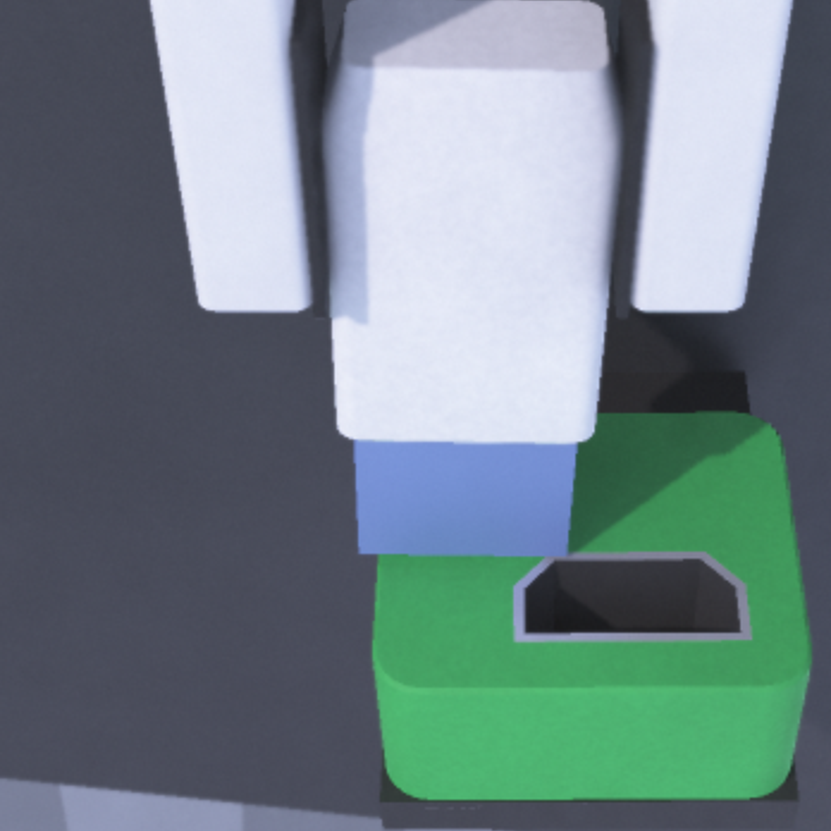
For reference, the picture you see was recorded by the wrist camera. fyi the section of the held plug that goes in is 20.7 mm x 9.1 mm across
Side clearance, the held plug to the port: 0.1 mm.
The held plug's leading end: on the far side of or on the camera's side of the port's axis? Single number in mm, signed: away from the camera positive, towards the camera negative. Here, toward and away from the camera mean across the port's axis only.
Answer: +8.8
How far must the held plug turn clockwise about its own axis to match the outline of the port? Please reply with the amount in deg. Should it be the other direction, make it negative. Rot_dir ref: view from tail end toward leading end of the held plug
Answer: +1
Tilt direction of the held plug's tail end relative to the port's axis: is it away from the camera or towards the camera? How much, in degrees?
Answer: away, 1°
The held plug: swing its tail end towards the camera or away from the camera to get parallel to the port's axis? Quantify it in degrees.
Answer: towards, 1°
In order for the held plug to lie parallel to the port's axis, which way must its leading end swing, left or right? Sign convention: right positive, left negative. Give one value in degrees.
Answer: +3
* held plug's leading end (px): (462, 523)
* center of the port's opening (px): (630, 595)
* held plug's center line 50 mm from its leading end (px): (473, 99)
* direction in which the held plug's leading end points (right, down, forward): [-0.02, 0.65, 0.76]
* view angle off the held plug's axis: 43°
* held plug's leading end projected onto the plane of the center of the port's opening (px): (463, 527)
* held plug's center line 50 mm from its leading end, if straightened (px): (442, 106)
